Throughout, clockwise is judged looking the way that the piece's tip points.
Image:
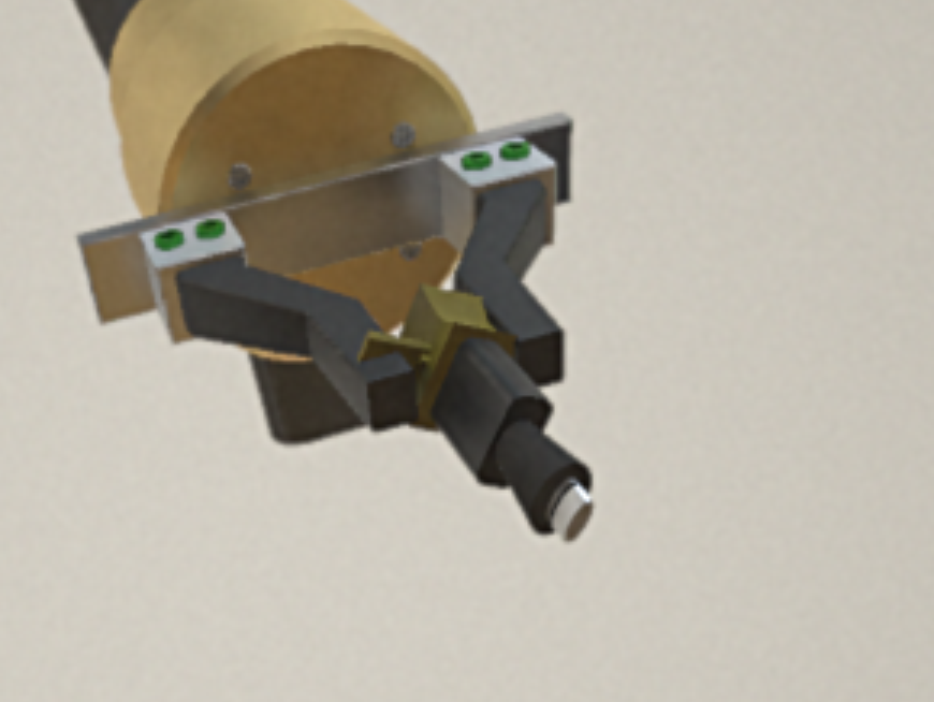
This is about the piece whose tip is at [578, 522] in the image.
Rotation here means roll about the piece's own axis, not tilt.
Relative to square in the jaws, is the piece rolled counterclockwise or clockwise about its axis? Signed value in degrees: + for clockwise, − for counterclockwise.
-27

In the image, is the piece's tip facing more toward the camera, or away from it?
toward

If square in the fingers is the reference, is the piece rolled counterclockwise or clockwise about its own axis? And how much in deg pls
counterclockwise, 27°
